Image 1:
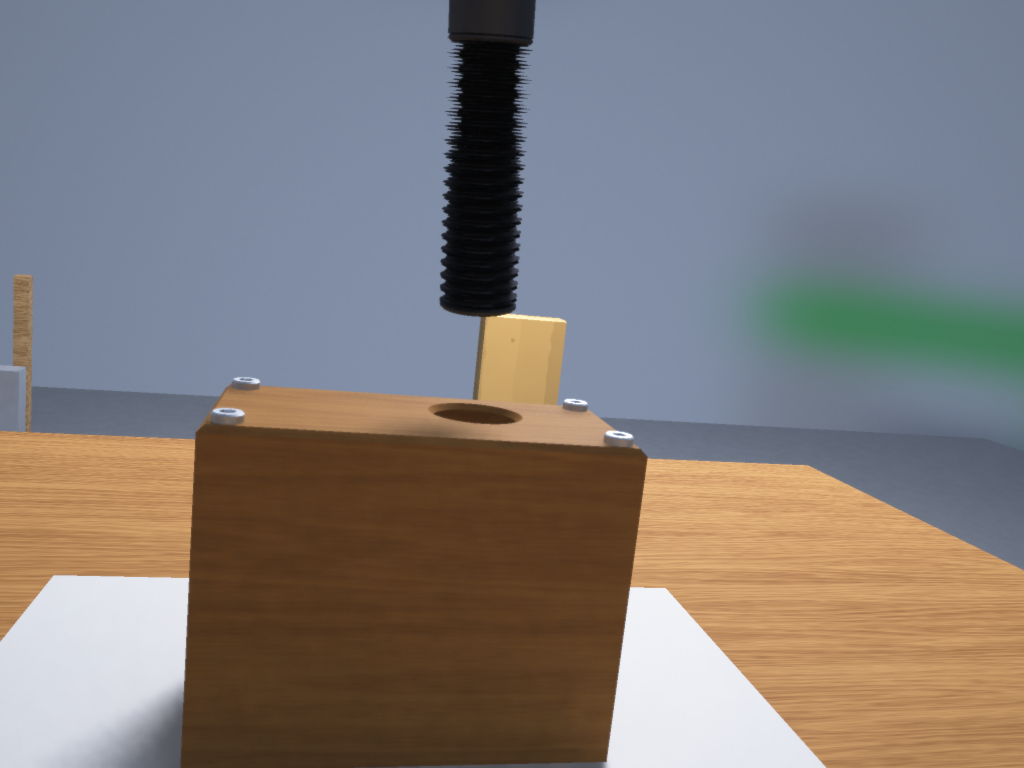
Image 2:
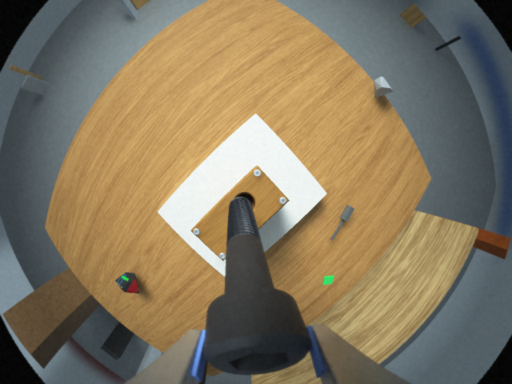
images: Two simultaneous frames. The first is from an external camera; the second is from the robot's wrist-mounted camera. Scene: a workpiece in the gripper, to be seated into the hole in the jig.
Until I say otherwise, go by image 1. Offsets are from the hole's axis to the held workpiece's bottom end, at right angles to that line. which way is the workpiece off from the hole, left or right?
left
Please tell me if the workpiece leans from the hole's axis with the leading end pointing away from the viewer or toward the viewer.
away
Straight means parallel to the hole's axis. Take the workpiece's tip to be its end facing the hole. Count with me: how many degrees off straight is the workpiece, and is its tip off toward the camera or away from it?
10 degrees, away from the camera.
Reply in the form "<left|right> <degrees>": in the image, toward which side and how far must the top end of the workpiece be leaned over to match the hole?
right 3
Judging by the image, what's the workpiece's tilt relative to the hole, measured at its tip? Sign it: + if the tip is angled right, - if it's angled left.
3°
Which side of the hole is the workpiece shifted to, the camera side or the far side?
The far side, 3.3 mm.
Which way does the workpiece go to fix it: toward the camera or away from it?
Toward the camera, 3.3 mm.
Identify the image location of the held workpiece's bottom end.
(477,307)
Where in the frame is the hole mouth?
(475,413)
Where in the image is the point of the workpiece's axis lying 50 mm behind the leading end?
(487,98)
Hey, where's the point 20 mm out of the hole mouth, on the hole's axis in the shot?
(483,334)
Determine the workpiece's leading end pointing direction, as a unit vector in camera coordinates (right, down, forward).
[-0.06, 0.94, 0.33]
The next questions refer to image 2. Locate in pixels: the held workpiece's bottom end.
(240,207)
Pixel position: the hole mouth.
(244,203)
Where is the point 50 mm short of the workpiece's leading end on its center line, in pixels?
(243,237)
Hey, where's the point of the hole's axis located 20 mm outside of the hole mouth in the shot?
(244,207)
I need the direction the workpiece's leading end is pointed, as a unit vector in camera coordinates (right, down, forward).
[-0.14, -0.28, 0.95]
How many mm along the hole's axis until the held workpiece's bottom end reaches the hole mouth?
26.4 mm
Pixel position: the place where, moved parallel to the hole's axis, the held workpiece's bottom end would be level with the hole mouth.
(241,202)
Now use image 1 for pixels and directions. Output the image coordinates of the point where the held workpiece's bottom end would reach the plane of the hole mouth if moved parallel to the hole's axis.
(467,409)
